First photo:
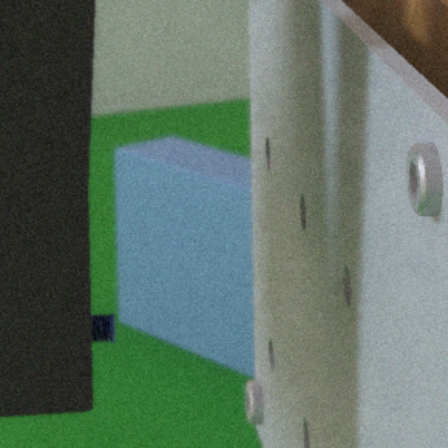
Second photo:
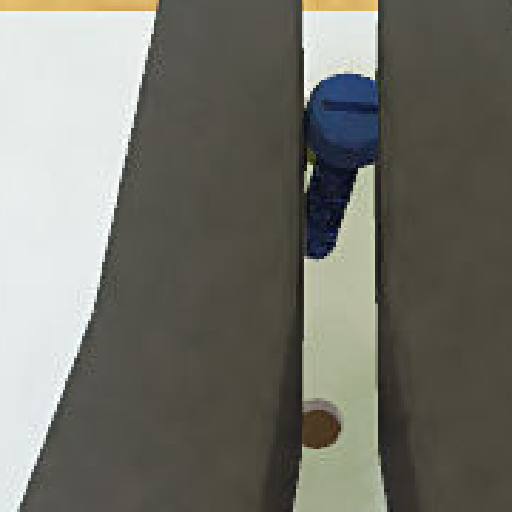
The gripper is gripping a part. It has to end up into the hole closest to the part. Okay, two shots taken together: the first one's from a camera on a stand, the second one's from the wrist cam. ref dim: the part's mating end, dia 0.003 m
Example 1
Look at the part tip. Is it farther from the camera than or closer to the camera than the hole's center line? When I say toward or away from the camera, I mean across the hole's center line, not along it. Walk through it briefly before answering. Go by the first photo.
The first photo: tip at [114, 327], hole at [347, 285]
The second photo: tip at [314, 241], hole at [316, 423]
Let g be the gap along the axis, d the offset away from the first photo's camera, and s the offset downward in the first photo
s ≈ 2.8 mm
In the first photo it looks 23.1 mm out along the axis: 0.98 g + 0.18 d = 23.1
In the second photo it looks 0.2 mm across the axis (right is positive): 0.96 d - 0.29 s = 0.2
Solving: g = 23.4 mm, d = 1.1 mm
Final answer: farther

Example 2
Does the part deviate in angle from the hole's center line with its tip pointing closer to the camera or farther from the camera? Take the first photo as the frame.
closer

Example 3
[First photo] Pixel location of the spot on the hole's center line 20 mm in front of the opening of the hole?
[146, 296]

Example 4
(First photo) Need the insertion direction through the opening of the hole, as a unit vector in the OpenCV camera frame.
[0.99, -0.03, 0.11]

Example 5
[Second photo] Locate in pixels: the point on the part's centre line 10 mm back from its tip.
[337, 162]

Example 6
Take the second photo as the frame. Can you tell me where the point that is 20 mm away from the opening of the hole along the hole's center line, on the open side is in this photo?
[313, 303]

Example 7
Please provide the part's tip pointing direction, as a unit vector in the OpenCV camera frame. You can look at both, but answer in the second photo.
[-0.16, 0.65, 0.74]

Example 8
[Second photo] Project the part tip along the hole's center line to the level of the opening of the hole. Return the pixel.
[318, 387]

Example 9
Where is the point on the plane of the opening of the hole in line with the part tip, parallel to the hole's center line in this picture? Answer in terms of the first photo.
[347, 314]

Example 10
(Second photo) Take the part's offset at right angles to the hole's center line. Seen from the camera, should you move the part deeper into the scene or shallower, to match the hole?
Shallower

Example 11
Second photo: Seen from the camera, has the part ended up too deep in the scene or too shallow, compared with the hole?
Too deep
